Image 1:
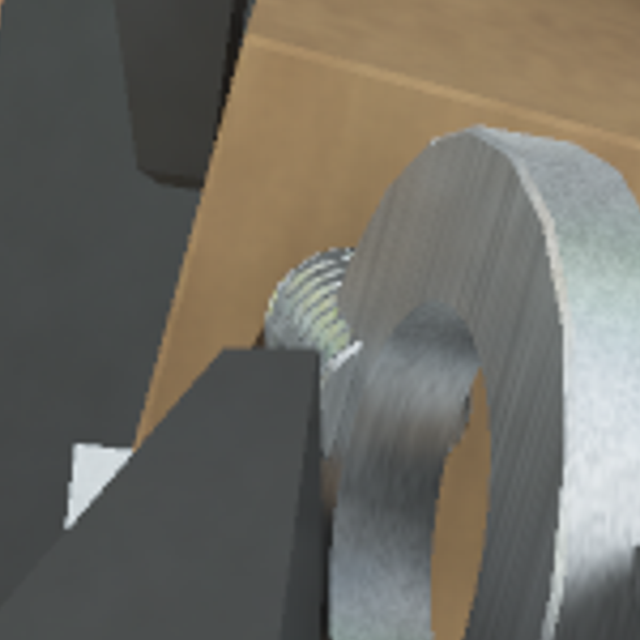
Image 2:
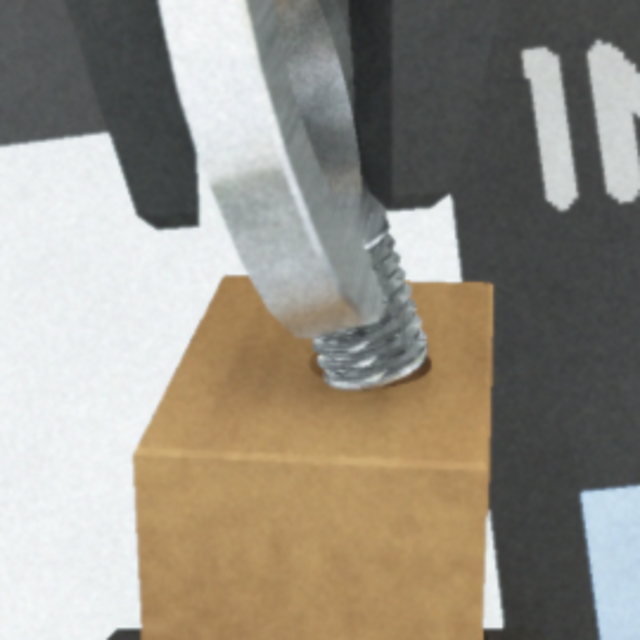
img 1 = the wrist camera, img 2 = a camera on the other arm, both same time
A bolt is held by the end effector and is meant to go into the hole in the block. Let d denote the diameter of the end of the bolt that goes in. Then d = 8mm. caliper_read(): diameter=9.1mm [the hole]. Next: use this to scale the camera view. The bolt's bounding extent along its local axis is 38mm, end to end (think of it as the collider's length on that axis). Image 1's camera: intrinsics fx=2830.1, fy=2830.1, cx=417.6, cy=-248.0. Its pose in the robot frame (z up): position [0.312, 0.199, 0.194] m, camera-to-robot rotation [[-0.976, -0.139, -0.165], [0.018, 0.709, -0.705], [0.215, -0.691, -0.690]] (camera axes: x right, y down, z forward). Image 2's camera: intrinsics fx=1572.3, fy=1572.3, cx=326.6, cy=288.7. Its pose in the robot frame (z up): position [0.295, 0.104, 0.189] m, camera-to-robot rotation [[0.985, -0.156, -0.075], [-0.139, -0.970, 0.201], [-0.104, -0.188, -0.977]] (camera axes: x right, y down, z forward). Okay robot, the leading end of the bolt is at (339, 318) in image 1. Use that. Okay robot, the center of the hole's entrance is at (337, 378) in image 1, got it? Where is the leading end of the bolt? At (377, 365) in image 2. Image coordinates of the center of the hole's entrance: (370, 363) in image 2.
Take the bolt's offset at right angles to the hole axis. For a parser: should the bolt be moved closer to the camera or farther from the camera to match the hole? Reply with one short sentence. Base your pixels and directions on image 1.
It should be moved farther from the camera.
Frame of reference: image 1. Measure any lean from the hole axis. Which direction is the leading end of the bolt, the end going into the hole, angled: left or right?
left
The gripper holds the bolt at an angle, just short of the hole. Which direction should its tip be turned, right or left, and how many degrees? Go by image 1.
Right, 17 degrees
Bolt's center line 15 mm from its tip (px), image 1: (419, 458)
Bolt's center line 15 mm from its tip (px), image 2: (313, 174)
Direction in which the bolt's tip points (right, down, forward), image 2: [0.30, 0.88, 0.36]
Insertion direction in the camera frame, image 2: [0.00, 0.94, 0.34]
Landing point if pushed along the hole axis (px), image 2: (377, 383)
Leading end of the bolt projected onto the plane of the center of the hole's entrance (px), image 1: (341, 306)
